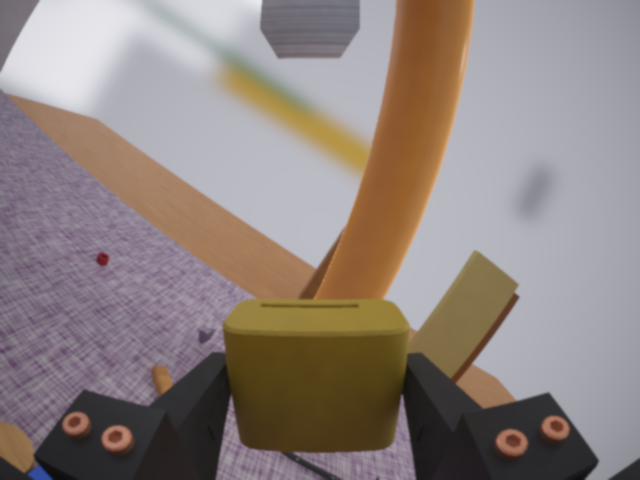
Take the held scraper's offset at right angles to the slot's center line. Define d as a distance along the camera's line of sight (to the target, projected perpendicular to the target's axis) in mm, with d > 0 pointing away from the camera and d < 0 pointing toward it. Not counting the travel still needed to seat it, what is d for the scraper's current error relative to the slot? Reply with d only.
-5
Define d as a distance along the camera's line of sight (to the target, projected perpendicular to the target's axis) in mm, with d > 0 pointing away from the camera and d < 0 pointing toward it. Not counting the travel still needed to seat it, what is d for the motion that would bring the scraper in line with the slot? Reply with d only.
5
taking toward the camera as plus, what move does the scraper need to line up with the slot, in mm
-5 mm
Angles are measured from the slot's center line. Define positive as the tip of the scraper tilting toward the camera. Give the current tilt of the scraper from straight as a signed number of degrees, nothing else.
-9
